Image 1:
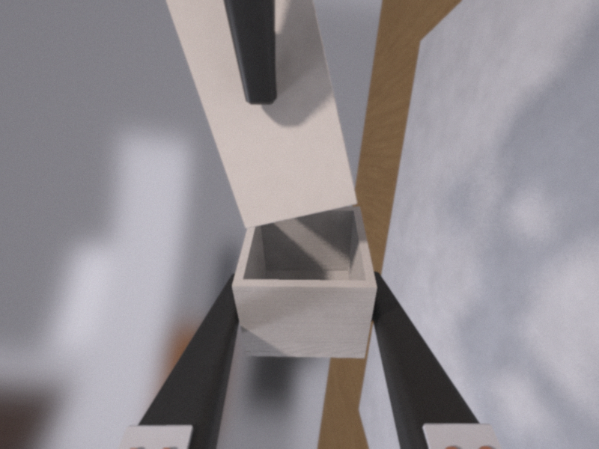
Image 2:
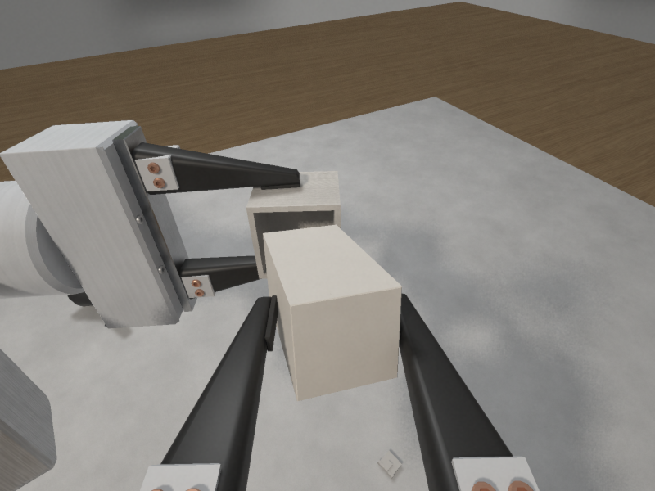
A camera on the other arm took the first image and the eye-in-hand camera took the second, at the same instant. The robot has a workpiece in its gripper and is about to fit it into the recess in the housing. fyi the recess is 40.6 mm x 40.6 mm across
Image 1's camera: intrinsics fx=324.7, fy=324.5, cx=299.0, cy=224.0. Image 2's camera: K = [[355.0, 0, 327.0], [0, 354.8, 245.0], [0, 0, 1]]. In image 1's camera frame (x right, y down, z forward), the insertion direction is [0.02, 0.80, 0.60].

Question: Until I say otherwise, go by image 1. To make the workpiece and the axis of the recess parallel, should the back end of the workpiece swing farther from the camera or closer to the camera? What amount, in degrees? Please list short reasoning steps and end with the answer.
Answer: If it were straight, the workpiece would be seen about 58° from end-on
It's seen about 75° from end-on
Its back end leans 75 - 58 = 17° farther from the camera, so its leading end points closer to the camera
Answer: closer, 17°

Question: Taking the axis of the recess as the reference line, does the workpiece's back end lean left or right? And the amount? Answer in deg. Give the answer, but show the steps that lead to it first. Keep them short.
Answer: Leading end at x=305, y=200
30 mm back along its center line: x=281, y=115
If it were straight, that would be at x=303, y=116
The difference has a component of 23.1 px left
At about 3.15 px/mm, that's 23.1 / 3.15 = 7.3 mm
Its back end leans asin(7.3 / 30) = 14° that way, so its leading end points right
Answer: left, 14°

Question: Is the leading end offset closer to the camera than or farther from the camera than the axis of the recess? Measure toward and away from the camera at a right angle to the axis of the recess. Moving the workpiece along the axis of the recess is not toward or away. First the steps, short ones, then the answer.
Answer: Image 1: leading end at x=305, y=200, recess at x=305, y=240
Image 2: leading end at x=302, y=262, recess at x=296, y=244
Let g be the gap along the axis, d the offset away from image 1's camera, and s the offset to the right in image 1
s ≈ 0.2 mm
In image 1 it looks 14.5 mm out along the axis: 0.77 g + 0.64 d = 14.5
In image 2 it looks 3.7 mm across the axis (right is positive): 0.98 d + 0.19 s = 3.7
Solving: g = 15.7 mm, d = 3.7 mm
Answer: farther
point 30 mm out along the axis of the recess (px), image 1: x=304, y=169
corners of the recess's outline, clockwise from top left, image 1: x=259, y=210, x=353, y=210, x=366, y=280, x=242, y=279
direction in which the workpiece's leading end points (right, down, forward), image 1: [0.26, 0.91, 0.32]
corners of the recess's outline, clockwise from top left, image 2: x=253, y=212, x=334, y=210, x=335, y=272, x=263, y=274
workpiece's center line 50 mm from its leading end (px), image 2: x=331, y=313
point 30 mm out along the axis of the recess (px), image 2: x=292, y=282
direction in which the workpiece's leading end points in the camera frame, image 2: [-0.28, -0.33, 0.90]
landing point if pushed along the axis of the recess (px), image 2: x=303, y=244
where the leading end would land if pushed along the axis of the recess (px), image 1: x=305, y=234
